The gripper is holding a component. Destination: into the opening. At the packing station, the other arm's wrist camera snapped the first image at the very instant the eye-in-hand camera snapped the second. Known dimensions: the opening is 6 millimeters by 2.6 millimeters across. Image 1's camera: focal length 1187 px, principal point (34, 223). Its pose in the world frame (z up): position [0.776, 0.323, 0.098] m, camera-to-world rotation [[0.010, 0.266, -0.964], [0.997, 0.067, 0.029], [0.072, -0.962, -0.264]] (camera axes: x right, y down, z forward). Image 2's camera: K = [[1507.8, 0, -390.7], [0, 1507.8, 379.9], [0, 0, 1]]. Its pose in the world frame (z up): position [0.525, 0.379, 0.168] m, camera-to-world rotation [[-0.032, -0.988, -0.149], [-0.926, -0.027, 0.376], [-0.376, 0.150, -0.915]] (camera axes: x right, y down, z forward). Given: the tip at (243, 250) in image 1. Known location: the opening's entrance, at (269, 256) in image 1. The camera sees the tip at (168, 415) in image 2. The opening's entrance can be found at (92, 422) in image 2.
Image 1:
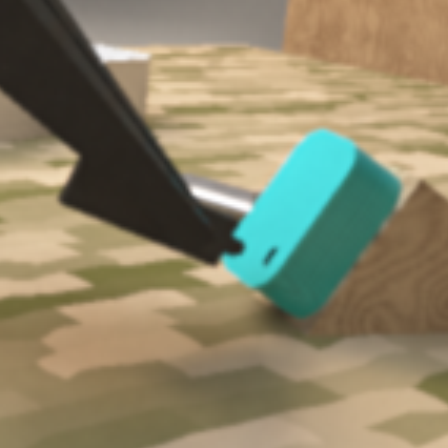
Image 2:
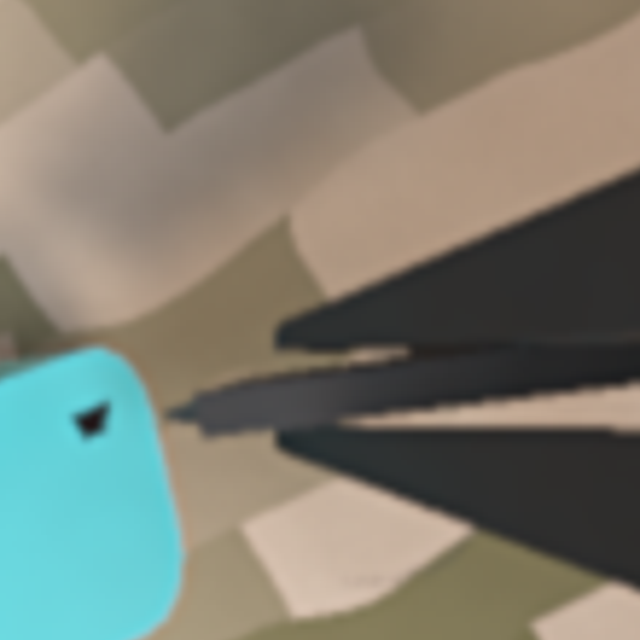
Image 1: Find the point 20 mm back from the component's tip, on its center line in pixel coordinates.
(175, 221)
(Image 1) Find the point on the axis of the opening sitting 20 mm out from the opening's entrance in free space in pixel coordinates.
(209, 214)
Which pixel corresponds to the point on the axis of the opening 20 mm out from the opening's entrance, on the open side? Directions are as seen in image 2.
(286, 404)
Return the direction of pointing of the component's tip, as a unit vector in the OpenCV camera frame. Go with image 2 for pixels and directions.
[-0.69, 0.15, 0.70]
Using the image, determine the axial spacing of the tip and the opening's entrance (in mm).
6.6 mm
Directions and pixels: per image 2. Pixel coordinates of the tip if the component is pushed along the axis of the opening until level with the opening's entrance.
(109, 420)
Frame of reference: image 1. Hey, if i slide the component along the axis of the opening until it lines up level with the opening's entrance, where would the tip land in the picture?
(263, 263)
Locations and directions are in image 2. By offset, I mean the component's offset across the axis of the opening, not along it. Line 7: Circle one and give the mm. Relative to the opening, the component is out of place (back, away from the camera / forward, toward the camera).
Back, away from the camera, 2.5 mm
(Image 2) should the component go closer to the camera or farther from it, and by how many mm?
closer to the camera, 2.5 mm
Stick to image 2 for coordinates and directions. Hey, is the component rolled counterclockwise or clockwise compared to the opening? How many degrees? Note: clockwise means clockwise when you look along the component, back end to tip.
Unclear from this view: probably between 29° clockwise and 7° counterclockwise. I'd look again from closer, or from another side.
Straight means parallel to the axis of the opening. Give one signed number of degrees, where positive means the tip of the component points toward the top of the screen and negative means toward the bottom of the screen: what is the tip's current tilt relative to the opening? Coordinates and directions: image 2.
-2
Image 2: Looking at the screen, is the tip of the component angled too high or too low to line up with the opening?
Too low
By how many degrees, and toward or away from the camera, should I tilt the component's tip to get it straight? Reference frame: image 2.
10 degrees, away from the camera.
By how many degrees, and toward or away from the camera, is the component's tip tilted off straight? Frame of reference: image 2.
10 degrees, toward the camera.
